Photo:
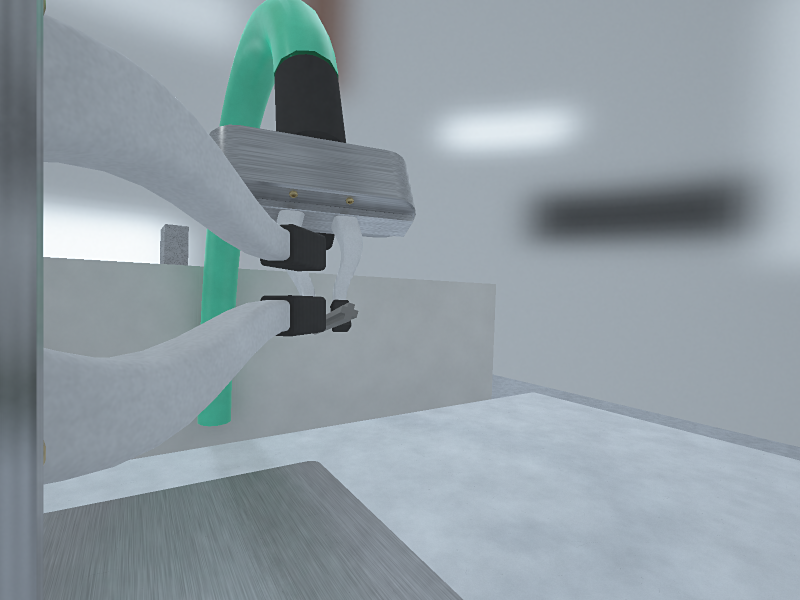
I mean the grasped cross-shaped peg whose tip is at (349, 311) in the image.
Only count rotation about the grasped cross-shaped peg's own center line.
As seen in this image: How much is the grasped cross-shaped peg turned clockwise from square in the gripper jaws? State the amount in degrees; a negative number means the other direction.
17
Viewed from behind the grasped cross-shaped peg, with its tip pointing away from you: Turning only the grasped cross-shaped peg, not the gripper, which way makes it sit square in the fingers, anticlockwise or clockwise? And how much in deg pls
clockwise, 17°
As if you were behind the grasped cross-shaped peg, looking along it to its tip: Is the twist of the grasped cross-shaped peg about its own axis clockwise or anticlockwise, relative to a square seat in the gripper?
anticlockwise
